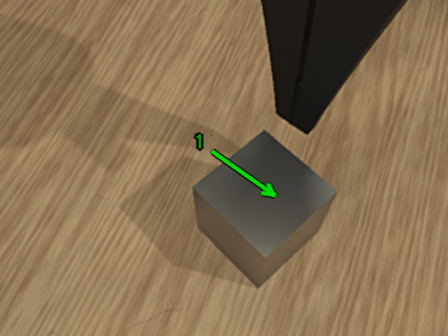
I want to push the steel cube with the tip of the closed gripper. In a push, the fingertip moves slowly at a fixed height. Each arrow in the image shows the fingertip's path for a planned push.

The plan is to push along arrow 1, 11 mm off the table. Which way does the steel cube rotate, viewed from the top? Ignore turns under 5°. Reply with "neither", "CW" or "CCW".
CW
